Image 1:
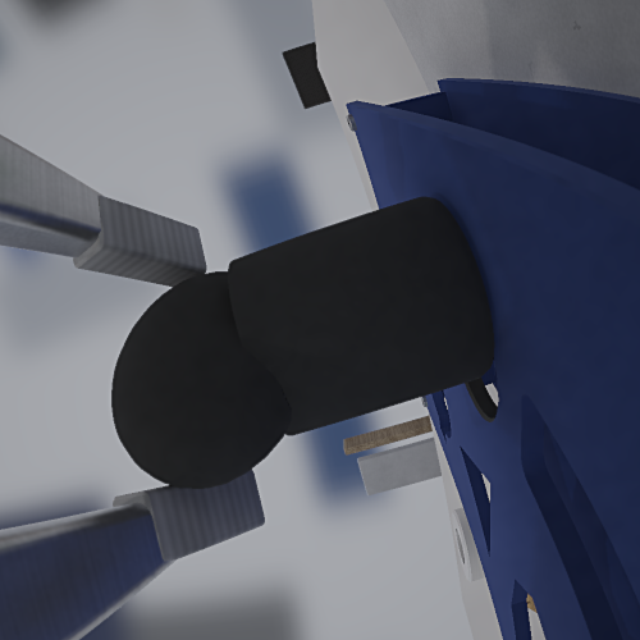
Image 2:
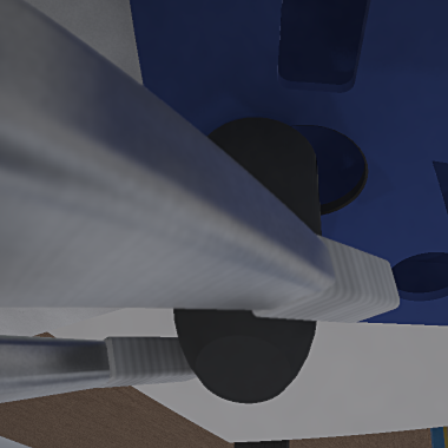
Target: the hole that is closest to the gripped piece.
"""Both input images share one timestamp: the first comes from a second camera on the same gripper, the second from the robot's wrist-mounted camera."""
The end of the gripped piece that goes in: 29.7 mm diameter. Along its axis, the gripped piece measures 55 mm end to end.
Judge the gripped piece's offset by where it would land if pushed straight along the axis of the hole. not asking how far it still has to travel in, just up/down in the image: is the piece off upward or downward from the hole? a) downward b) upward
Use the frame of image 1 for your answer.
b
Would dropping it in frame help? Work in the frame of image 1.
Yes
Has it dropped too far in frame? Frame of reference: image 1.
No
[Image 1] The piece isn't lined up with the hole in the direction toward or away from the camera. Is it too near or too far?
Too near
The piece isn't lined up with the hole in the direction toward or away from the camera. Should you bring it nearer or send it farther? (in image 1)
Farther
